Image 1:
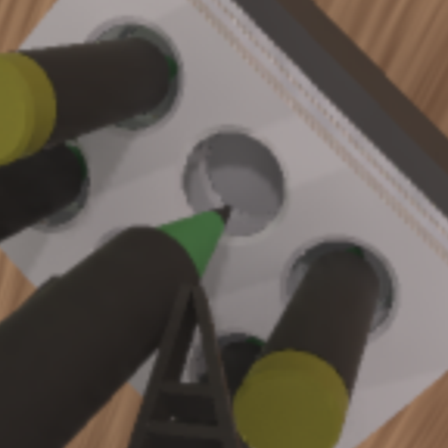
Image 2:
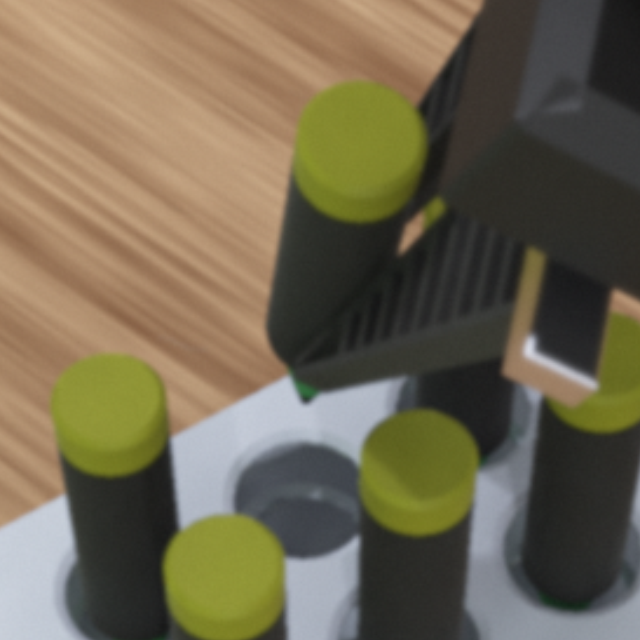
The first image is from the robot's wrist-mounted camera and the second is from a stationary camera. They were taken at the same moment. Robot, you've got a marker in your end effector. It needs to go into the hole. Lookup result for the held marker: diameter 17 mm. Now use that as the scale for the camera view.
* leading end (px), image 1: (227, 209)
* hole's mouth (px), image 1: (231, 186)
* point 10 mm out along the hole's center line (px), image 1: (217, 197)
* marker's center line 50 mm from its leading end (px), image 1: (78, 341)
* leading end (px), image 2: (305, 400)
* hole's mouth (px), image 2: (302, 495)
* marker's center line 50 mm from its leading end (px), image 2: (334, 265)
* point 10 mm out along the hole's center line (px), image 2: (301, 463)
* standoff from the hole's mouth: 21 mm
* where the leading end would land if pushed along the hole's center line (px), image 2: (306, 468)
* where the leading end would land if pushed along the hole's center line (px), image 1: (255, 185)
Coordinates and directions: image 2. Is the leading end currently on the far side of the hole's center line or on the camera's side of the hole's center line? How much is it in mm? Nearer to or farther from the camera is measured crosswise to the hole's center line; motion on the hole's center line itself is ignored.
far side, 5 mm
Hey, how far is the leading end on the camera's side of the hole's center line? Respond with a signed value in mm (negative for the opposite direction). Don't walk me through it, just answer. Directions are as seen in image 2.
-5
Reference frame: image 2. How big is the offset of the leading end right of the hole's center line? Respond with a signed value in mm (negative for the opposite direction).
1
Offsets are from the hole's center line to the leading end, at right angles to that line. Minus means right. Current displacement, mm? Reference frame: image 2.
-1 mm
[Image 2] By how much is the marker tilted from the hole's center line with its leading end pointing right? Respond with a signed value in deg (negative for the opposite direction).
-5
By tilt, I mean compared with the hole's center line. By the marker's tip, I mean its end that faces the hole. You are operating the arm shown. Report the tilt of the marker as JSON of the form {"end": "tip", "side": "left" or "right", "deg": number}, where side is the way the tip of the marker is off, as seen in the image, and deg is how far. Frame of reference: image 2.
{"end": "tip", "side": "left", "deg": 5}
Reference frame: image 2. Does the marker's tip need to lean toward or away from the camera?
It needs to lean toward the camera.
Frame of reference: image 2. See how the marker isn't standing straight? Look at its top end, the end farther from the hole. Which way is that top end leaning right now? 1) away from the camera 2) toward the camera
2
